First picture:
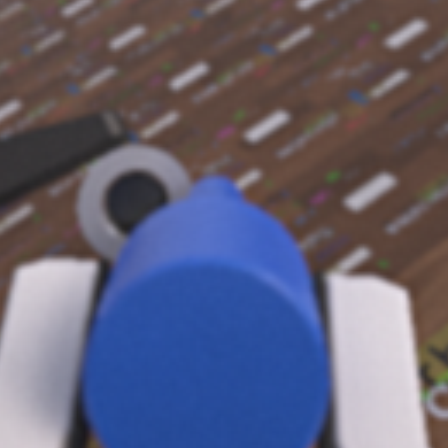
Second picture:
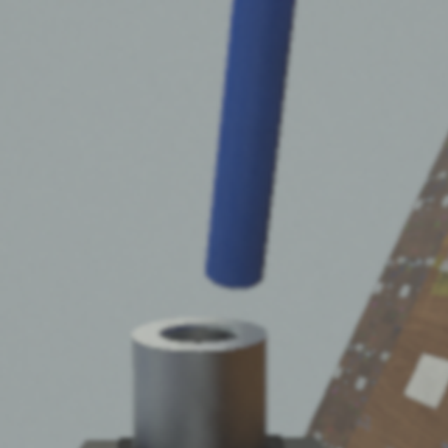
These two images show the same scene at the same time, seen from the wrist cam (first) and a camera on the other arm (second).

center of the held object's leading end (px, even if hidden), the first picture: (215, 203)
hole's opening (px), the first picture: (137, 205)
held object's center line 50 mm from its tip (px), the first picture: (208, 326)
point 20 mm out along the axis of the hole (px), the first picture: (139, 215)
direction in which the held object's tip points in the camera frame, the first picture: [0.01, -0.02, 1.00]
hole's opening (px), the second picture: (200, 333)
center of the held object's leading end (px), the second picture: (233, 281)
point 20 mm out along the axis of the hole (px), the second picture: (198, 161)
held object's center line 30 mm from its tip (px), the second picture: (259, 40)
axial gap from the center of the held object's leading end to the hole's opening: 0.0042 m
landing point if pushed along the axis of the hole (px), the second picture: (233, 314)
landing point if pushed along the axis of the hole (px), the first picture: (212, 201)
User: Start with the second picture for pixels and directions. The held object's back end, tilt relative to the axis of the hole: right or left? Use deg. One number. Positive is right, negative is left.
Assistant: 6
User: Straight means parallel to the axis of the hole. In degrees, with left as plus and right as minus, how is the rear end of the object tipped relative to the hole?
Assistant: -6°
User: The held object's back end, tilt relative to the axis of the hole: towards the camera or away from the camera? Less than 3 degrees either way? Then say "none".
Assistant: towards
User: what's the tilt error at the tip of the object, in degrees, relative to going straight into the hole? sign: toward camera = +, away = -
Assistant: -9°
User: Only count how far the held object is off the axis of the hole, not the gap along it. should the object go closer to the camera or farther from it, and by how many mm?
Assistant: closer to the camera, 9.4 mm
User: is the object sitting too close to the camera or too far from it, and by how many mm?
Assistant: too far from the camera, 9.4 mm
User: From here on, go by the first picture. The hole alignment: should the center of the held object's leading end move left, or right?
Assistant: left
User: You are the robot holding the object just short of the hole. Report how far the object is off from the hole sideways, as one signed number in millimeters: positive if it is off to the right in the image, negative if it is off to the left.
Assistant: +10.2 mm
